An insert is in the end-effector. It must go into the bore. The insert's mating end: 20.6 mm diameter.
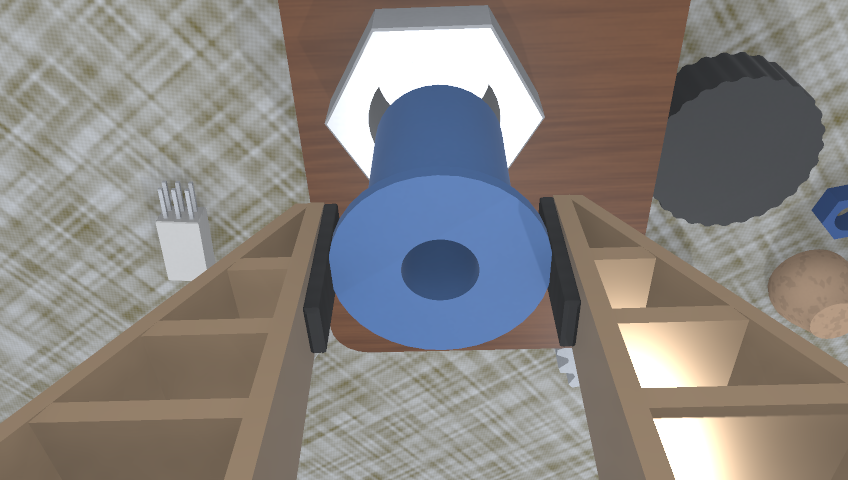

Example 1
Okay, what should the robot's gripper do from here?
It's lined up and straight, so push it straight in.
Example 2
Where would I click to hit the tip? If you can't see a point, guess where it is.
(438, 144)
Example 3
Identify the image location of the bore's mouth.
(434, 121)
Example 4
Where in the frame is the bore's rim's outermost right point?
(500, 119)
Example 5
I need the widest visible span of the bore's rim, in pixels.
131
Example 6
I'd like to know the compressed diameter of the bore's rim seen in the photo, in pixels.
118
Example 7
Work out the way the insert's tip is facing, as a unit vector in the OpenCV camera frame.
[0.01, -0.60, 0.80]
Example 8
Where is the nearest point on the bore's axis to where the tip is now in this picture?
(434, 144)
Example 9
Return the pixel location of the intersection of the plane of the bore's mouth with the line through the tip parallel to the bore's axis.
(438, 121)
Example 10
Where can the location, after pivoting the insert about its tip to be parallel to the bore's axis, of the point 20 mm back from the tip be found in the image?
(440, 214)
